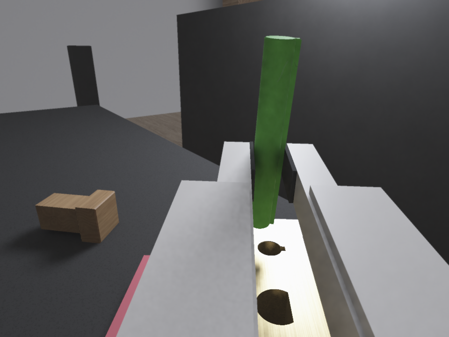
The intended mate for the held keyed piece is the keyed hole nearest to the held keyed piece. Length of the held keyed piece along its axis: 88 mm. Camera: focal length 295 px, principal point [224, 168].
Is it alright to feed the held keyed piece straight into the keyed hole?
Not yet. Tilt the held keyed piece's rear end 3° left and 8° to the far side, pivoting on its tip. Move the held keyed piece 7 mm right and 5 mm to the near side. Then push it straight in.
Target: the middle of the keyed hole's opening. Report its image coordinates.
[269, 248]
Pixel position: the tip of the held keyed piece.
[258, 221]
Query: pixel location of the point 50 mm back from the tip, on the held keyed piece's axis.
[268, 133]
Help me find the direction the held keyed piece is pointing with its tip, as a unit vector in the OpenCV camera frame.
[-0.03, 0.87, 0.50]
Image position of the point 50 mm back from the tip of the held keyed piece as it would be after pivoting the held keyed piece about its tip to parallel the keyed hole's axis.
[264, 127]
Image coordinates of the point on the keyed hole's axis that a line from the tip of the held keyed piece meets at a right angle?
[271, 228]
